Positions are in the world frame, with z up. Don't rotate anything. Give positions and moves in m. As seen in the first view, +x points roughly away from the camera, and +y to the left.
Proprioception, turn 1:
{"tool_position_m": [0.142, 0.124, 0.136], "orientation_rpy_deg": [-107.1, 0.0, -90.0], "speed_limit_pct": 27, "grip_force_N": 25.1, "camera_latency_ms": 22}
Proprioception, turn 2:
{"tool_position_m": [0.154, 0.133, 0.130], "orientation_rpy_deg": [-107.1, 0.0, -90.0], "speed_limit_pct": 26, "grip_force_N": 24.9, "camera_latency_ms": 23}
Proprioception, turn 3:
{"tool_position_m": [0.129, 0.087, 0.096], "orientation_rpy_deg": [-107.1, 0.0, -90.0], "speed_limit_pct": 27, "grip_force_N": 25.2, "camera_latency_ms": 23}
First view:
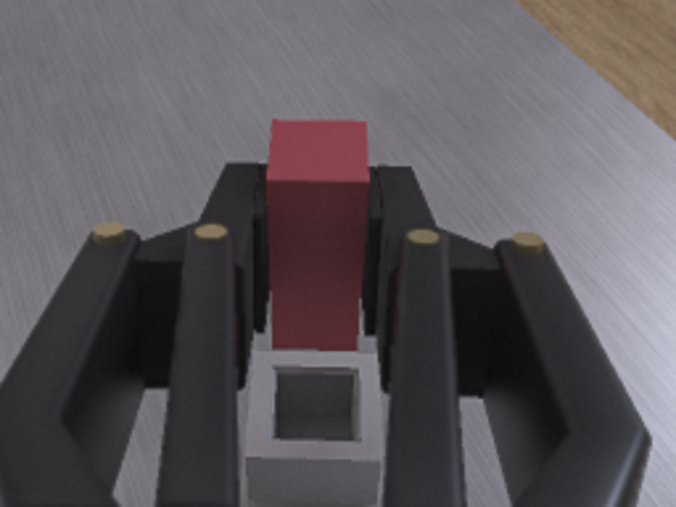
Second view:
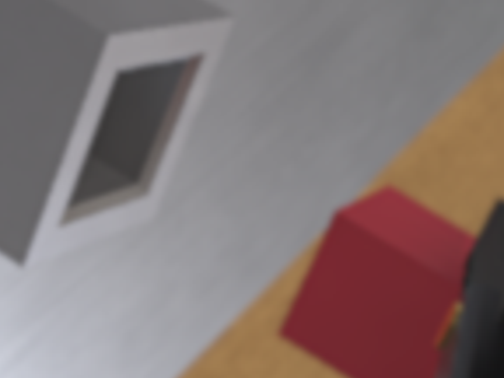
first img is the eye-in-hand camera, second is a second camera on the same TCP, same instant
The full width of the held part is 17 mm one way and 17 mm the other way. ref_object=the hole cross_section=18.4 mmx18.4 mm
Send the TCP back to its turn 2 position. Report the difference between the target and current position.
[0.025, 0.046, 0.034]
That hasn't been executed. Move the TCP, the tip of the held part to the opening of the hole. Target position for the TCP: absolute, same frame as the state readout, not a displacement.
[0.129, 0.087, 0.067]
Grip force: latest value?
25.2 N
